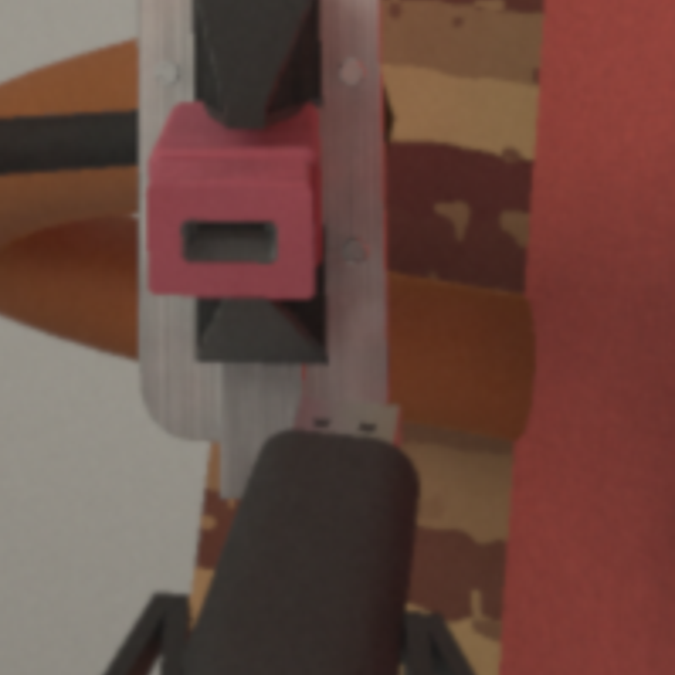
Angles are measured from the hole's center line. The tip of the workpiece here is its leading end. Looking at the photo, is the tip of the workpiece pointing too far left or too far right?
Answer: It's pointing too far right.
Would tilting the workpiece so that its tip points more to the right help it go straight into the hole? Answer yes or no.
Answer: no
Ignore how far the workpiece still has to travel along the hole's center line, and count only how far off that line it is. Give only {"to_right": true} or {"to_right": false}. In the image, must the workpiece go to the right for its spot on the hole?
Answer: {"to_right": false}
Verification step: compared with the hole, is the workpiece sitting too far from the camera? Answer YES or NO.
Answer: YES
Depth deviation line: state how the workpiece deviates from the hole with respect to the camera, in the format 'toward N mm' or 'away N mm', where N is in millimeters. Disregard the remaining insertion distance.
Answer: away 12.2 mm
